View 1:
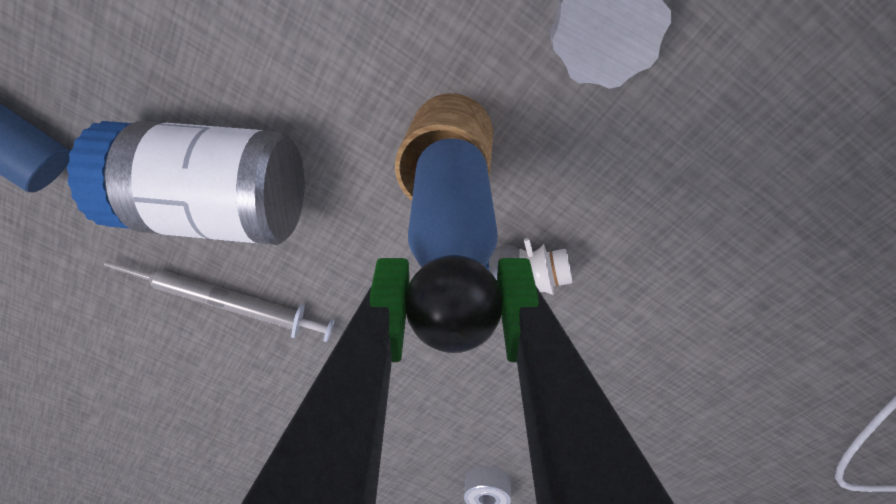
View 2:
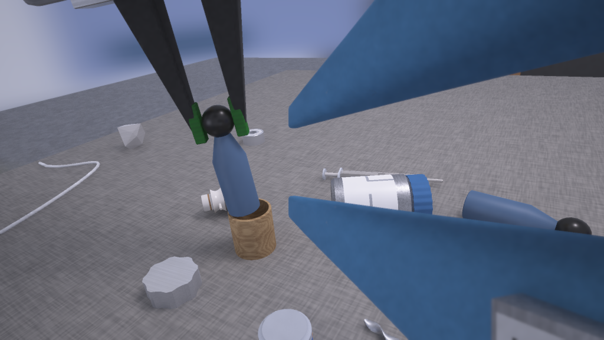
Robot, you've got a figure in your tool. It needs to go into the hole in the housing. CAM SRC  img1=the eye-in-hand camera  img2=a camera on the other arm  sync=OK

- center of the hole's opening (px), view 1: (441, 171)
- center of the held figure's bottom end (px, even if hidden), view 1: (451, 171)
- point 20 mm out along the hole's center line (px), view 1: (433, 202)
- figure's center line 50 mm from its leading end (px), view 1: (453, 267)
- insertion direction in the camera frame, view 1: [0.10, -0.56, 0.82]
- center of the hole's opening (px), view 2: (249, 208)
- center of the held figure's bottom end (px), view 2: (244, 208)
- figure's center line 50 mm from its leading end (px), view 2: (223, 140)
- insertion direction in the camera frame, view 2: [0.09, 0.90, 0.44]
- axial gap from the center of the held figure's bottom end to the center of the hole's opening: 1.2 mm
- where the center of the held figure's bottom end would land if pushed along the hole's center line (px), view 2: (244, 209)
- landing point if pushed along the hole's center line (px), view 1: (452, 170)

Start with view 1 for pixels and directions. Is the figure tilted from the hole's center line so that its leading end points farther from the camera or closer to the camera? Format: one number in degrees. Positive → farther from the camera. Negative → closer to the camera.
1

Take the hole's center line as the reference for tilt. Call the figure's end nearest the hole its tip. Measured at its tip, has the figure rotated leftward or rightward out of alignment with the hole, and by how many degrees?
Leftward, 6°

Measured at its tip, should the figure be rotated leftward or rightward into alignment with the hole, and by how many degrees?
Rightward, 6°

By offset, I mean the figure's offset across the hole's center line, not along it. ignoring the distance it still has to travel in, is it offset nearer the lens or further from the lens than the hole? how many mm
nearer the lens, 1.4 mm

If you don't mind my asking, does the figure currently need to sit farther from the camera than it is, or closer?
farther
